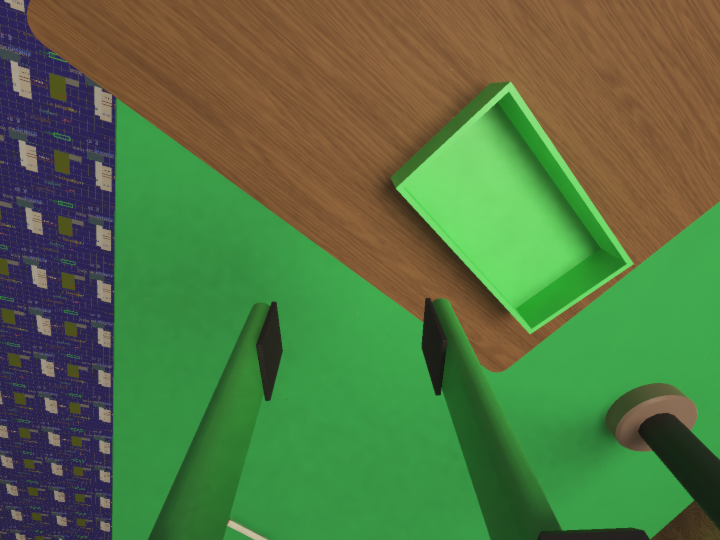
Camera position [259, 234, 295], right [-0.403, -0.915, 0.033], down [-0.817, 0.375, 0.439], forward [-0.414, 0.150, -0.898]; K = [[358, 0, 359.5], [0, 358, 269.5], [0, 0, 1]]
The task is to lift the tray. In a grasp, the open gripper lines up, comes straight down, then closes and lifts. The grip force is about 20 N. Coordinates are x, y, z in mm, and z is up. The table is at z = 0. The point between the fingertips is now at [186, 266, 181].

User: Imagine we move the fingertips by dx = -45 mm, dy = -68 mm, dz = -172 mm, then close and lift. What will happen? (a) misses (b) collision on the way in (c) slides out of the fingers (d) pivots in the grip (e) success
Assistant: e
